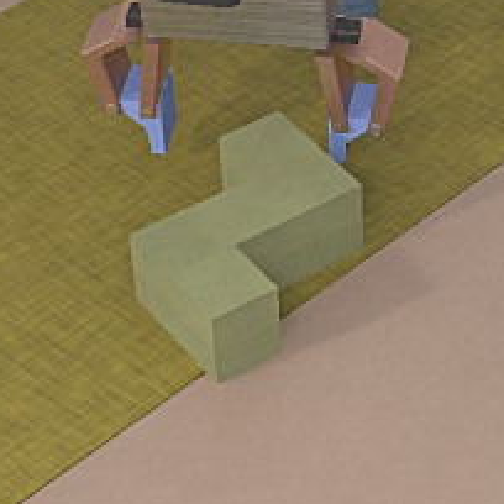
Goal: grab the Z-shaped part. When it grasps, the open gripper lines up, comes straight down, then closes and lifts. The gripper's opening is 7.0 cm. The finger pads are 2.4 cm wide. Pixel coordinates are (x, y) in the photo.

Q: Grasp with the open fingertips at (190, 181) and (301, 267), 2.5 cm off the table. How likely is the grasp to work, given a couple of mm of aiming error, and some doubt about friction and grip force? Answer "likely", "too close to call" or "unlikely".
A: likely
